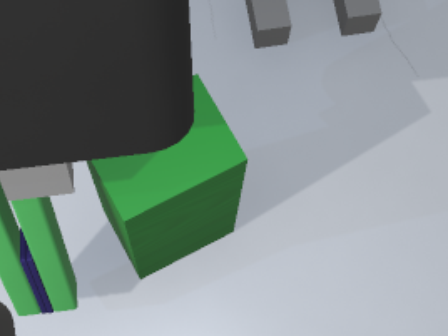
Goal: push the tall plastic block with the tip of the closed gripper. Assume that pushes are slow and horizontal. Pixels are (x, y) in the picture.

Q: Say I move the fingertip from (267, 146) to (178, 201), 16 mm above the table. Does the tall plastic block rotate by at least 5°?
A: No
